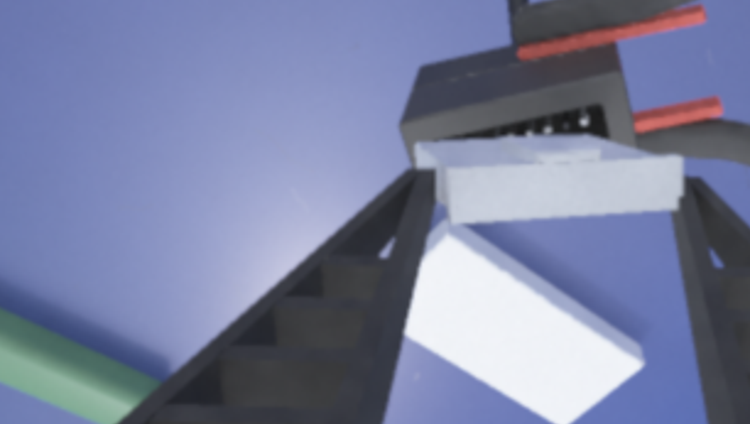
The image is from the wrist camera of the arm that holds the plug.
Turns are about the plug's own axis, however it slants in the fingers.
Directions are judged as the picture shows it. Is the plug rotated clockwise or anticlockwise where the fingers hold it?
Anticlockwise

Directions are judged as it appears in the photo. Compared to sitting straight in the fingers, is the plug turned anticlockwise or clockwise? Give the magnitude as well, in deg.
3° anticlockwise

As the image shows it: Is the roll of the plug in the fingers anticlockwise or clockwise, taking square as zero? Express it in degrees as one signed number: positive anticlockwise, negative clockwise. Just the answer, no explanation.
3
